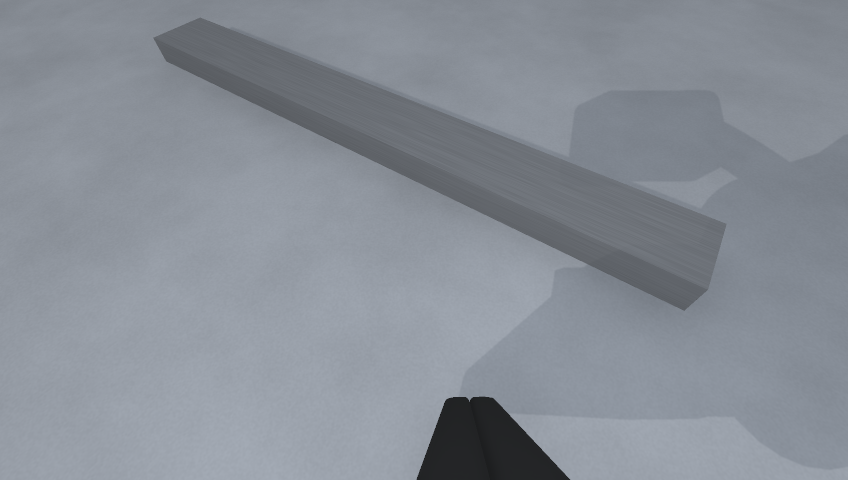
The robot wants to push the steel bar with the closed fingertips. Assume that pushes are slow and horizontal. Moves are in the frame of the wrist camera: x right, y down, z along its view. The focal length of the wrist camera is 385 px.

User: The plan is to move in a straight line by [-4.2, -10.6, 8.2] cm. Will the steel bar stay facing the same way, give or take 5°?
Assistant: Yes

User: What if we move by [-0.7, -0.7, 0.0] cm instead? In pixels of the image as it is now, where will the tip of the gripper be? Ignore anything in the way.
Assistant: [438, 378]
